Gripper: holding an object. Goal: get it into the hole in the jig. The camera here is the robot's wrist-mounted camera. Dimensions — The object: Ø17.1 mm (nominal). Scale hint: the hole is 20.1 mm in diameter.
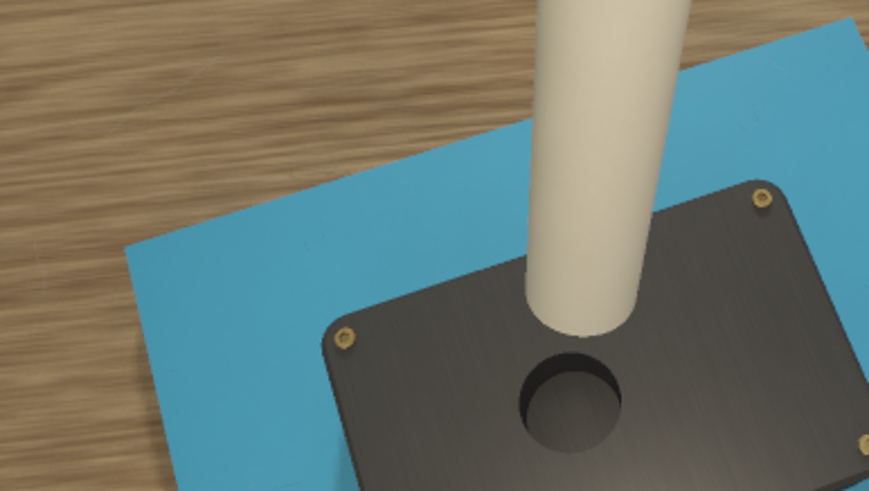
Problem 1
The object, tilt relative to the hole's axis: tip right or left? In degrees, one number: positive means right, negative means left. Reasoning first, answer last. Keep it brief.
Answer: Tip at (581, 291)
30 mm back along its center line: (597, 149)
If it were straight, that would be at (570, 216)
The difference has a component of 24.7 px right
At about 7.83 px/mm, that's 24.7 / 7.83 = 3.2 mm
Its tail end leans asin(3.2 / 30) = 6° that way, so its tip points left
So: -6
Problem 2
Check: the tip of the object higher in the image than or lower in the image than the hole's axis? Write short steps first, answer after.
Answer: Tip at (581, 291), hole at (570, 402)
Gap along the axis ≈ 44.2 mm
Pushed straight in, it lands at (591, 361)
Its miss has a component of 41.0 px up in the image
Scale that way ≈ 4.97 px/mm
Offset = 41.0 / 4.97 = 8.2 mm
So: higher
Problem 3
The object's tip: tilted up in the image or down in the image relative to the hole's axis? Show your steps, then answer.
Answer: Tip at (581, 291)
30 mm back along its center line: (597, 149)
If it were straight, that would be at (570, 216)
The difference has a component of 73.6 px up in the image
At about 7.18 px/mm, that's 73.6 / 7.18 = 10.3 mm
Its tail end leans asin(10.3 / 30) = 20° that way, so its tip points down in the image
So: down
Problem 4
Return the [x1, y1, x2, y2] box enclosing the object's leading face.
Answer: [525, 249, 636, 336]
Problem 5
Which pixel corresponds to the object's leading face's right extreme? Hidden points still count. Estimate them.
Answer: (636, 295)
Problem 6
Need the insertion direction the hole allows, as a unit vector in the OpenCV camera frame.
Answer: [-0.01, 0.30, 0.96]
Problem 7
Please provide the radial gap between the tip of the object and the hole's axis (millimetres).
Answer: 9.1 mm
